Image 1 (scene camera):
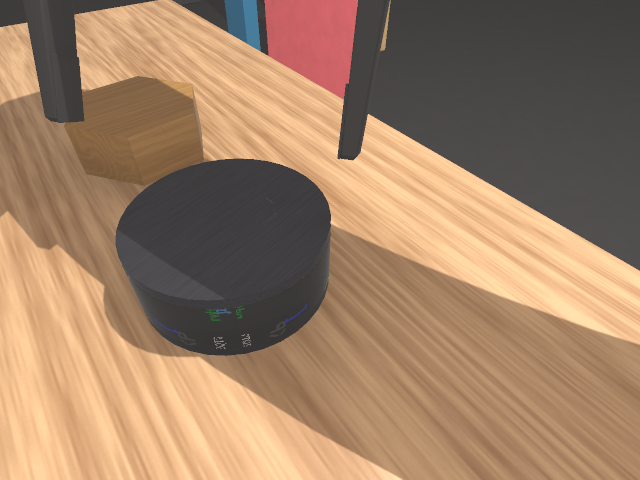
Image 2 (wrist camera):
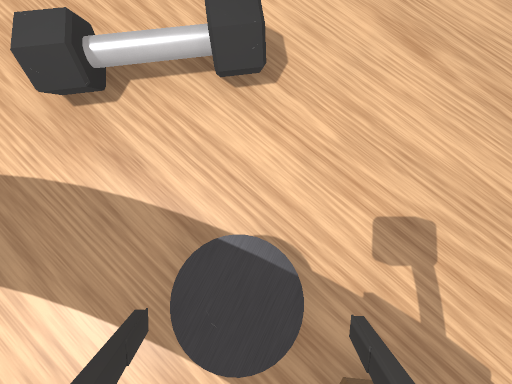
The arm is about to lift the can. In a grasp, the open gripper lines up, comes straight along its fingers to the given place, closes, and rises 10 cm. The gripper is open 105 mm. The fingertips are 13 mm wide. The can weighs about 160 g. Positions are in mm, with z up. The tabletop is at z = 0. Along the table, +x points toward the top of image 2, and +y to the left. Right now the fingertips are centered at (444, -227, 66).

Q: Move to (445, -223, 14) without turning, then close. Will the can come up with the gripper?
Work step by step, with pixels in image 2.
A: Open fingertips: (169, 305) and (319, 309)
Their height above the table: 14 mm
Way in: clear.
The fingers overlap it by 26 mm from their tips.
Width at the pads: 84 mm
Once gripped, the pads press on it head-on.
Weight: about 160 g
Center of mass: (238, 298)
The pads can hold that.
Answer: Yes.
